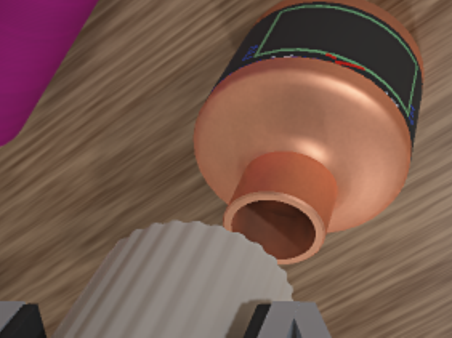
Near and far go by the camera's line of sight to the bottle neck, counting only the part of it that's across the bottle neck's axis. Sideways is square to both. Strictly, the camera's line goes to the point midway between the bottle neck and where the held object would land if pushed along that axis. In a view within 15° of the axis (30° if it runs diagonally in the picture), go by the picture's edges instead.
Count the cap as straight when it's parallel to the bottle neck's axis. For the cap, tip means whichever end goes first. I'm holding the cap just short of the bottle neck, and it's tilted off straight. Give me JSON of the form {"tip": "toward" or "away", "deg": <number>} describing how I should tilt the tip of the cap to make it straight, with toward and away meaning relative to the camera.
{"tip": "toward", "deg": 3}
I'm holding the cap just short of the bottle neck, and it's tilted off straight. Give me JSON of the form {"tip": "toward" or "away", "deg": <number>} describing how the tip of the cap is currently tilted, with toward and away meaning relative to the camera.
{"tip": "away", "deg": 3}
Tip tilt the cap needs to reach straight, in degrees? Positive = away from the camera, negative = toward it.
-3°
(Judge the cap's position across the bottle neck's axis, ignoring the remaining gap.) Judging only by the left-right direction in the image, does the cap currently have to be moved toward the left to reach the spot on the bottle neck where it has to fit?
No
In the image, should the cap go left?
No
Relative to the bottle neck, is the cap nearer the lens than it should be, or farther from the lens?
Nearer
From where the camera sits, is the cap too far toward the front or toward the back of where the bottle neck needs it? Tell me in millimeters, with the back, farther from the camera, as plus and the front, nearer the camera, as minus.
-13.7 mm
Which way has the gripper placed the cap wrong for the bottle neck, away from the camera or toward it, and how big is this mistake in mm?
Toward the camera, 13.7 mm.
